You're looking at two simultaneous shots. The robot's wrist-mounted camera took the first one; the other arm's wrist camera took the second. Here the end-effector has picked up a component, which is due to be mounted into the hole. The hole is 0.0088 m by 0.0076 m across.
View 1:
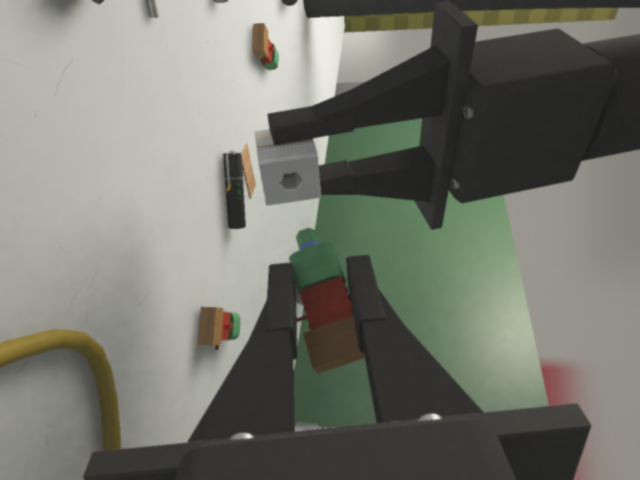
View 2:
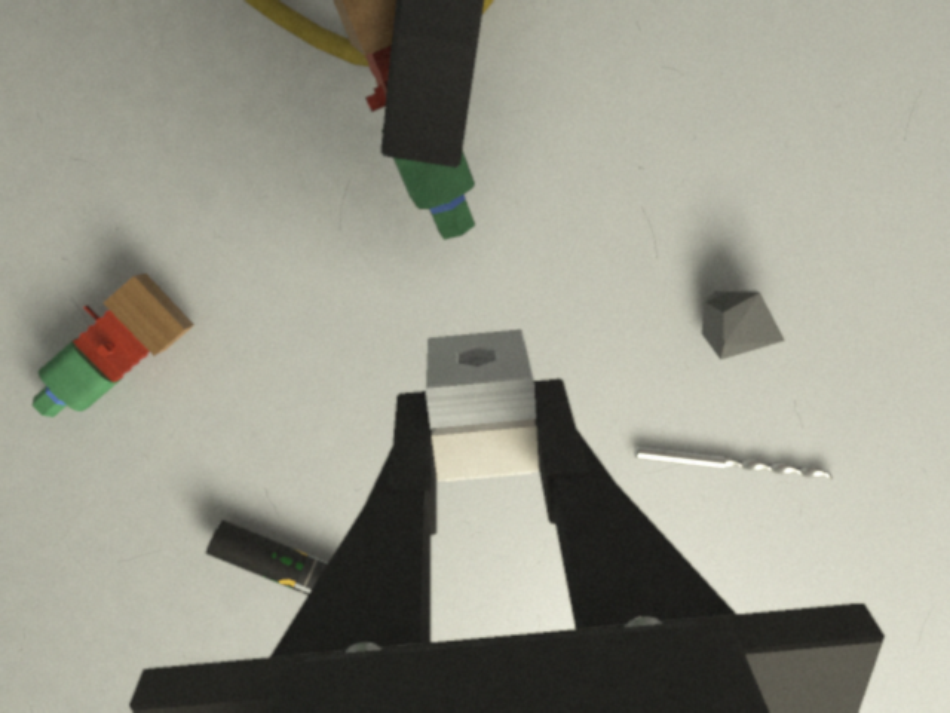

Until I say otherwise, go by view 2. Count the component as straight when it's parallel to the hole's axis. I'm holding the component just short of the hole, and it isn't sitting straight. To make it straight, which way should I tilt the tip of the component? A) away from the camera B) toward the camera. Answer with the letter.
B
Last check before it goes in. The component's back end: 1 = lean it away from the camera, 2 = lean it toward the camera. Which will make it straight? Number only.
1
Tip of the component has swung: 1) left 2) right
2
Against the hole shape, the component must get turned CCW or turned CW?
CW
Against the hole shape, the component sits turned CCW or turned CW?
CCW
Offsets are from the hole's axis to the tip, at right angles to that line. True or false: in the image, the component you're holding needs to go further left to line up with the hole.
False
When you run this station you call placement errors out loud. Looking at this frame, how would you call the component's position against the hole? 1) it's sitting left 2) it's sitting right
1
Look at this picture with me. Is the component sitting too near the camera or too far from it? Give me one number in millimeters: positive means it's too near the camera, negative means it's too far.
+1.6 mm
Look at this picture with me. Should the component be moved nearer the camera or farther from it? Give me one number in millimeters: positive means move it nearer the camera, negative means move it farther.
-1.6 mm
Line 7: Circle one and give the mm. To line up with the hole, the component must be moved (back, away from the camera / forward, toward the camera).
Back, away from the camera, 1.6 mm
